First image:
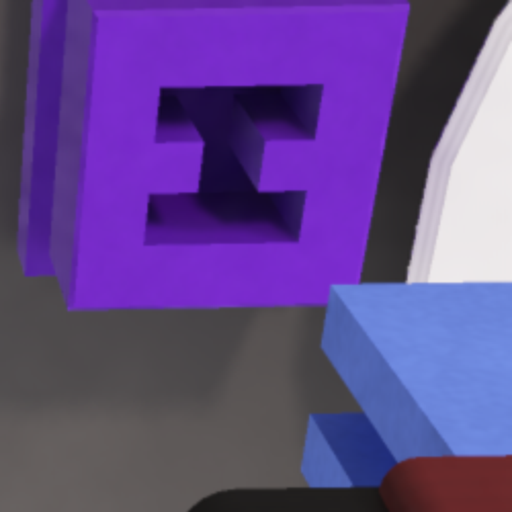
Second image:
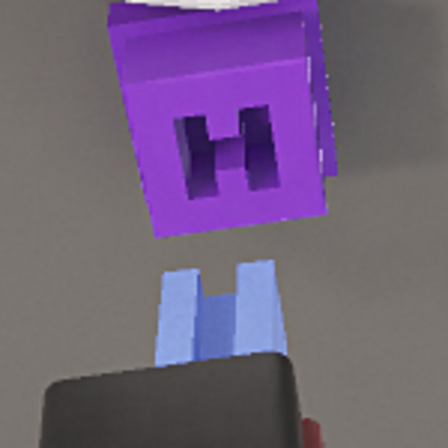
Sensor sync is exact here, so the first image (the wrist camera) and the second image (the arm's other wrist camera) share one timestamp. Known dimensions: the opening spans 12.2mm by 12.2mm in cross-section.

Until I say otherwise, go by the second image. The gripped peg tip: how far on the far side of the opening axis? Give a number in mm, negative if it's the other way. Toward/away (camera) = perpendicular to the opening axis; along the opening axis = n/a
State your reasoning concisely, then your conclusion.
The second image: leading end at (226, 306), opening at (227, 153)
The first image: leading end at (410, 373), opening at (231, 167)
Let g be the gap along the axis, d the offset away from the second image's camera, and s the offset to the right in the second image
s ≈ -0.4 mm
In the second image it looks 16.4 mm out along the axis: 0.52 g + 0.85 d = 16.4
In the first image it looks 16.2 mm out along the axis: 0.39 g - 0.64 d + 0.66 s = 16.2
Solving: g = 36.9 mm, d = -3.3 mm
Final answer: -3.3
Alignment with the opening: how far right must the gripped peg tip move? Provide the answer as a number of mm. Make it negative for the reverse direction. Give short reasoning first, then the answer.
Leading end at (226, 306), opening at (227, 153)
Gap along the axis ≈ 36.9 mm
Pushed straight in, it lands at (224, 131)
Its miss has a component of 2.9 px left
Scale that way ≈ 7.85 px/mm
Offset = 2.9 / 7.85 = 0.4 mm
Final answer: 0.4
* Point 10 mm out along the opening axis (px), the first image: (259, 213)
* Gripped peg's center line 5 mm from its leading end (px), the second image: (225, 334)
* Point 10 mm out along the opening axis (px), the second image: (228, 196)
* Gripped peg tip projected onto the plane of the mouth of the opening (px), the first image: (273, 167)
